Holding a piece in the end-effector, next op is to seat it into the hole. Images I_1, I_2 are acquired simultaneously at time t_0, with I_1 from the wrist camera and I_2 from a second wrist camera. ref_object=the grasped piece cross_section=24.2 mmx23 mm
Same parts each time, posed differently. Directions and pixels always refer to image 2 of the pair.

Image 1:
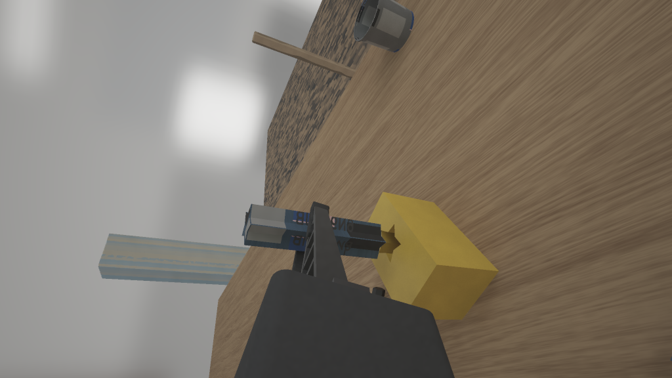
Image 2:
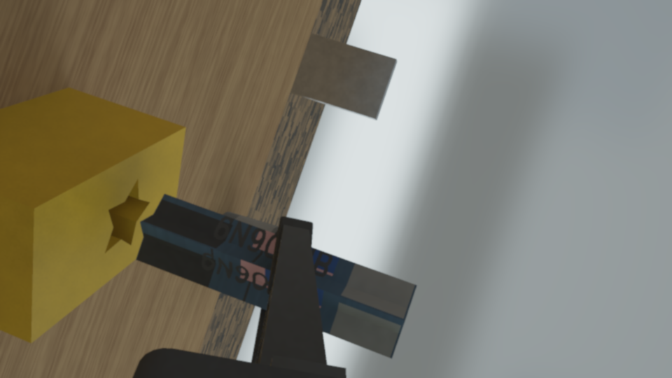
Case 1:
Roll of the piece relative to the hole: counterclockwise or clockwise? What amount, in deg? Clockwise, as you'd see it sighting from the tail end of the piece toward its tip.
0 degrees
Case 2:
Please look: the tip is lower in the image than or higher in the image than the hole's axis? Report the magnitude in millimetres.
0 mm
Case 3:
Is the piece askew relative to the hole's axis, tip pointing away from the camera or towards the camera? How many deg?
0 degrees
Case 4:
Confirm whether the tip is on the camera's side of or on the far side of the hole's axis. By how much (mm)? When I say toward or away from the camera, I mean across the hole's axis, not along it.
0 mm
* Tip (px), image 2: [154, 228]

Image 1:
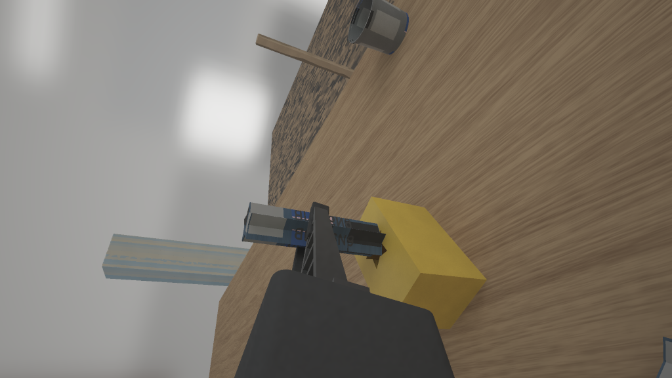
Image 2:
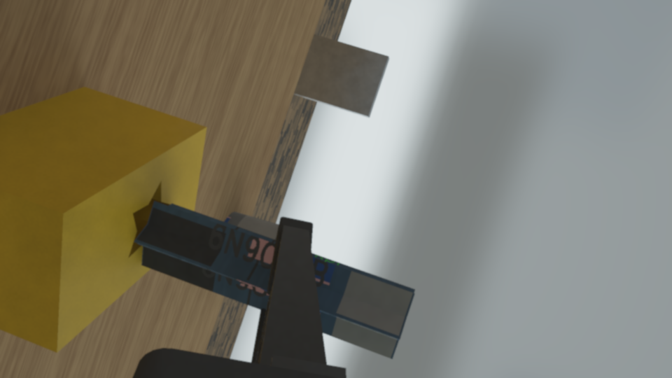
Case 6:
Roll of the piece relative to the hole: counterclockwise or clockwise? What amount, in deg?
Counterclockwise, 27 degrees
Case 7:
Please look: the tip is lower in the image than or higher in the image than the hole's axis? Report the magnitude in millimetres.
Lower, 2 mm
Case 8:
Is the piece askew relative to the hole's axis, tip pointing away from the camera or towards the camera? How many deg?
0 degrees
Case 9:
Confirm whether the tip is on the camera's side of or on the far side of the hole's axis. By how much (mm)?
Far side, 5 mm
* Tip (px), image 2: [153, 230]

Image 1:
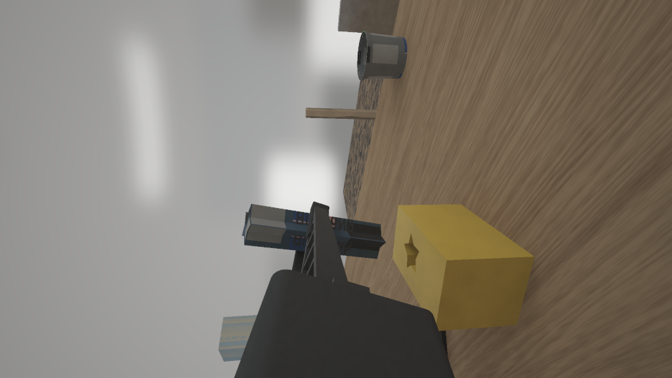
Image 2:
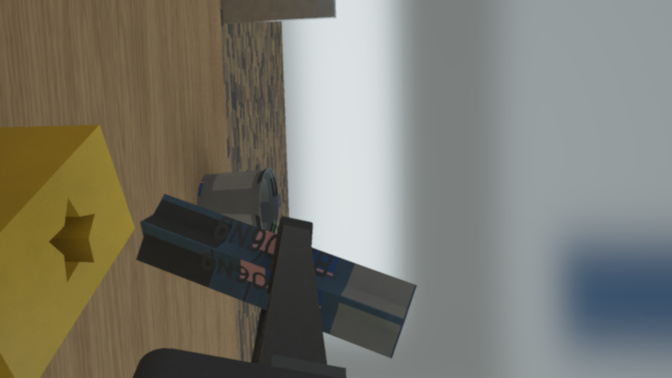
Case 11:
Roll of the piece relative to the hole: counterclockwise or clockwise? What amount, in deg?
Clockwise, 12 degrees
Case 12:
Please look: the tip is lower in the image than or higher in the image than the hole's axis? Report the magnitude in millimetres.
Higher, 4 mm
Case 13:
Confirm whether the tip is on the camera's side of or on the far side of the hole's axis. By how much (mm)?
Far side, 12 mm
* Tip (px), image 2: [154, 228]

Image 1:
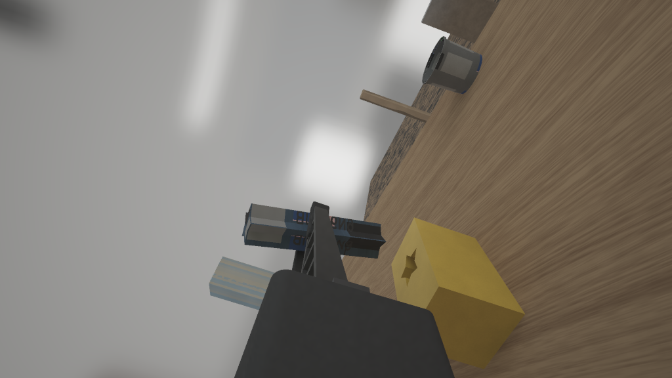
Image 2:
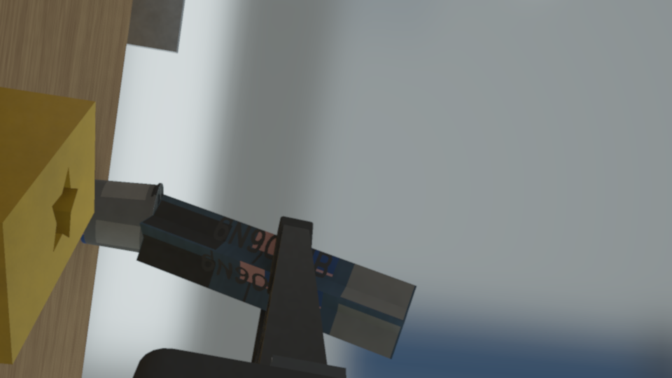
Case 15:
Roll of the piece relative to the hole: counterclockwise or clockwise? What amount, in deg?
Clockwise, 1 degree
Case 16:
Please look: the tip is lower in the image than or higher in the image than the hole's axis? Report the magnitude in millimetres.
Lower, 2 mm
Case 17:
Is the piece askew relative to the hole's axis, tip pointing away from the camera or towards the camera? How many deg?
Away, 17 degrees
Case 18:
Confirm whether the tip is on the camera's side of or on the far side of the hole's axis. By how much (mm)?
Far side, 10 mm
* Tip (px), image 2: [154, 228]
